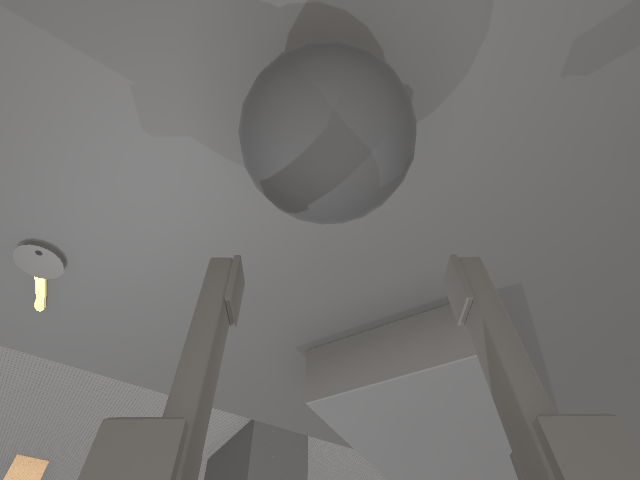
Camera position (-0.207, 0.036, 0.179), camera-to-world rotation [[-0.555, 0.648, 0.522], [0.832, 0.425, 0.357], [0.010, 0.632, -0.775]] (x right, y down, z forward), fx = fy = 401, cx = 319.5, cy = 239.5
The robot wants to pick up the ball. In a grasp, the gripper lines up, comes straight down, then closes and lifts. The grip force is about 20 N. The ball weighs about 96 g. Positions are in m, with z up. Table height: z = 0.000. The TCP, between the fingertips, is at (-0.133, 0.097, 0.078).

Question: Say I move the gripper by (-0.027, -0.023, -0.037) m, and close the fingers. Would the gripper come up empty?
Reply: No

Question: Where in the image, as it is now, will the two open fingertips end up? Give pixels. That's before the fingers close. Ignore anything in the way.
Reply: (234, 127) and (428, 127)

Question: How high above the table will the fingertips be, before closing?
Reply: 0.042 m
